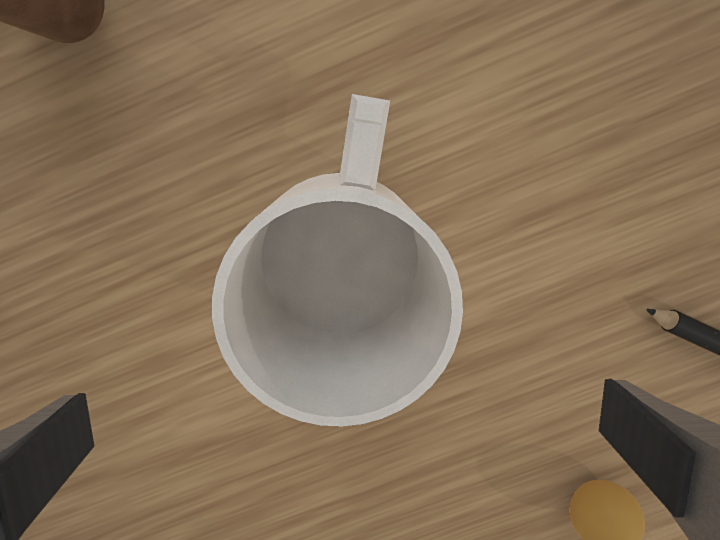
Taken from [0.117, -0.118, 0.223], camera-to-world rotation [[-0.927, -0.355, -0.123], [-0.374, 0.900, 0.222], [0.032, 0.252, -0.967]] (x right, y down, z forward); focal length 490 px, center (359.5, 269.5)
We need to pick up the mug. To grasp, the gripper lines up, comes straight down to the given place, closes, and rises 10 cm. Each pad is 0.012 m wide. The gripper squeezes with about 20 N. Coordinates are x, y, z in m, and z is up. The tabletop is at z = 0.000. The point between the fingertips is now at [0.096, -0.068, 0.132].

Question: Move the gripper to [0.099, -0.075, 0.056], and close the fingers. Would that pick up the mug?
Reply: Yes

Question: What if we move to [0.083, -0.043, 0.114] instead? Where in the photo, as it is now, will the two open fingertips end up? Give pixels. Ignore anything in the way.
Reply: [153, 476] and [565, 463]

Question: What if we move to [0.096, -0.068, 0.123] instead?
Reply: [112, 397] and [581, 384]

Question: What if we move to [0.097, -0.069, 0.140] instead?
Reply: [64, 434] and [618, 418]

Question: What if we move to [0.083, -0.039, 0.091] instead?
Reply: [177, 436] and [524, 426]

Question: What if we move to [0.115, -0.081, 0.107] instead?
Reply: [79, 292] and [510, 283]
